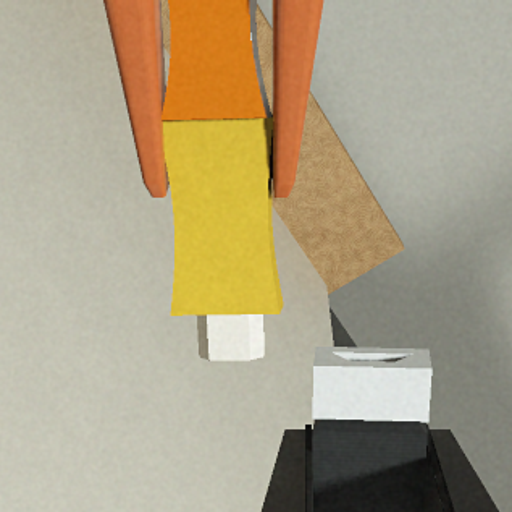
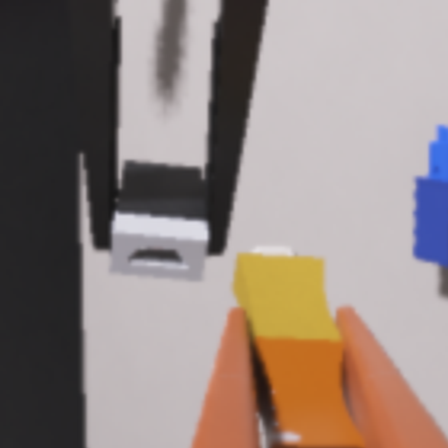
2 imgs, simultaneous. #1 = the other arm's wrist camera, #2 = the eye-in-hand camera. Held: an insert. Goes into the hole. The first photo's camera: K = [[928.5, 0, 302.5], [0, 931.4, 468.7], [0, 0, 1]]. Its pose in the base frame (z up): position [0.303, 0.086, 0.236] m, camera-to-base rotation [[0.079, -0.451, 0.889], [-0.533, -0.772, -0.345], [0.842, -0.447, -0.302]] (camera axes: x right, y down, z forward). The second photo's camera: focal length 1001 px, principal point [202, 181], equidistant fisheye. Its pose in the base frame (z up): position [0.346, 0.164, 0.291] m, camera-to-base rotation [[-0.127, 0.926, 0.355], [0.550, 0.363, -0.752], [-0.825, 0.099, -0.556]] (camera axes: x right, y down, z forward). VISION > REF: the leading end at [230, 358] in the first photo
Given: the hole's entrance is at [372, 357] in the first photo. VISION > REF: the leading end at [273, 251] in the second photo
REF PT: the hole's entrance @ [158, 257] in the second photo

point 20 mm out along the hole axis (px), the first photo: [378, 187]
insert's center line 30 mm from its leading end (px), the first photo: [217, 88]
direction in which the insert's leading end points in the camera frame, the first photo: [0.02, 0.94, 0.33]
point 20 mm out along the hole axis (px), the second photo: [155, 322]
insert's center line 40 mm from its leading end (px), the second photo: [307, 438]
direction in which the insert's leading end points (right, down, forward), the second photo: [-0.04, -0.48, 0.87]
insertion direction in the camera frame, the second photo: [-0.02, -0.36, 0.93]
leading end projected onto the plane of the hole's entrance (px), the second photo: [273, 250]
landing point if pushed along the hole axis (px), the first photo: [230, 362]
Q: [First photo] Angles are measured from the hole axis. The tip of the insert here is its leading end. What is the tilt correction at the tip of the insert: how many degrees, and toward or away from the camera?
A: 8° away from the camera
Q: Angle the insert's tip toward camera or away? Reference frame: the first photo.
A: away
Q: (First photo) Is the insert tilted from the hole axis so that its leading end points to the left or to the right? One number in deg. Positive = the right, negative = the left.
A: 1
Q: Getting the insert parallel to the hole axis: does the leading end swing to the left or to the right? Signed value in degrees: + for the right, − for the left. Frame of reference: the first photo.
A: -1
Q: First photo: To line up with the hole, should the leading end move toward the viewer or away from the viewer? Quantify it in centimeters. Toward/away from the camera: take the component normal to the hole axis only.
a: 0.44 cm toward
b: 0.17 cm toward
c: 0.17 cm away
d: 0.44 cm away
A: c
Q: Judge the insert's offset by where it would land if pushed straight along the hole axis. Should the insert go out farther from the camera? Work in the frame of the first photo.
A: Yes
